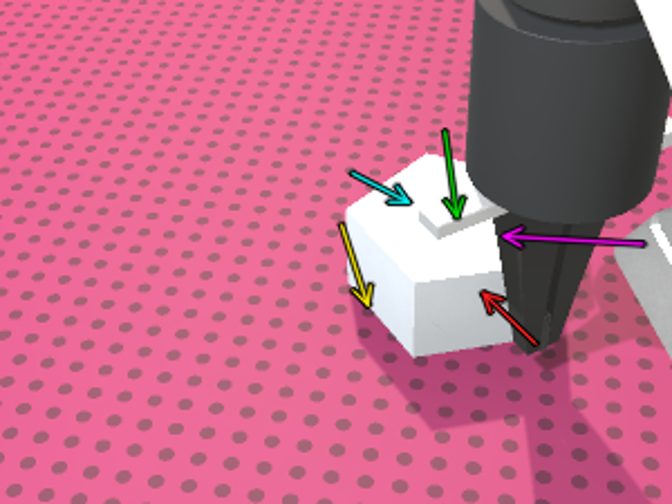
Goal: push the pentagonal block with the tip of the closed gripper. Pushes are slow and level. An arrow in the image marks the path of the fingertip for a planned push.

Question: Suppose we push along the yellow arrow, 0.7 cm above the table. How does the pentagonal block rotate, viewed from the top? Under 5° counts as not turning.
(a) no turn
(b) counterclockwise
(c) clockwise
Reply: b
